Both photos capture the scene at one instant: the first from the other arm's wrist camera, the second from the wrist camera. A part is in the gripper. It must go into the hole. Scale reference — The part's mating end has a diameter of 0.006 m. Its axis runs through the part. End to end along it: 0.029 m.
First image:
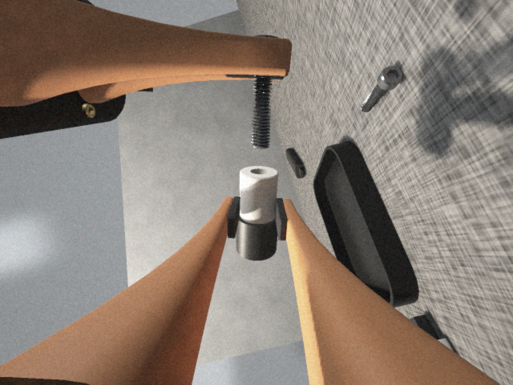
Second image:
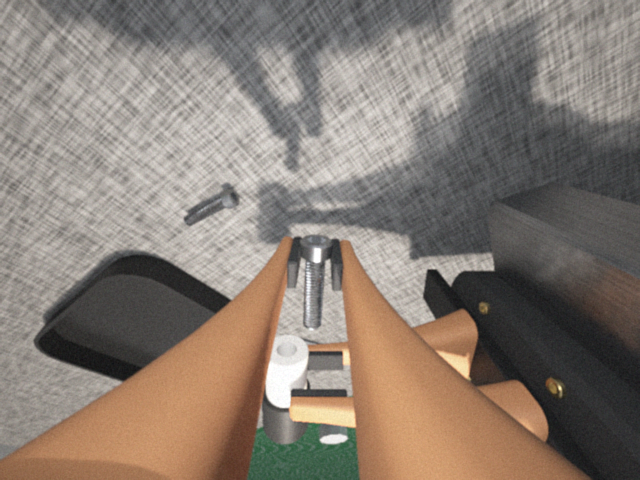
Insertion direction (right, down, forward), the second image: [-0.05, 0.93, 0.37]
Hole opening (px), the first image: (259, 171)
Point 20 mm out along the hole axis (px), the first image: (261, 114)

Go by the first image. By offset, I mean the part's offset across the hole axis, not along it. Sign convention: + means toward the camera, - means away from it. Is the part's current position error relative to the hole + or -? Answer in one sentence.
The error is +.

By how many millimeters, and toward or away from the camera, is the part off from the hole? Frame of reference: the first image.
8 mm toward the camera.
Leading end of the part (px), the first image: (260, 146)
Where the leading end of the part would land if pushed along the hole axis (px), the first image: (259, 178)
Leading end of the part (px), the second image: (312, 324)
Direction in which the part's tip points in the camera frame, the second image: [-0.05, 0.93, 0.37]
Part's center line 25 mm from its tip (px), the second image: (315, 252)
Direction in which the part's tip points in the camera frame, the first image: [-0.03, 0.92, 0.38]
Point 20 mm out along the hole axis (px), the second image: (287, 298)
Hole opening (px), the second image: (286, 349)
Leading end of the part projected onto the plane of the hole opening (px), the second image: (310, 350)

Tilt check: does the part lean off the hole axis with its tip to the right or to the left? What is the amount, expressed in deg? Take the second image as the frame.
0.0°
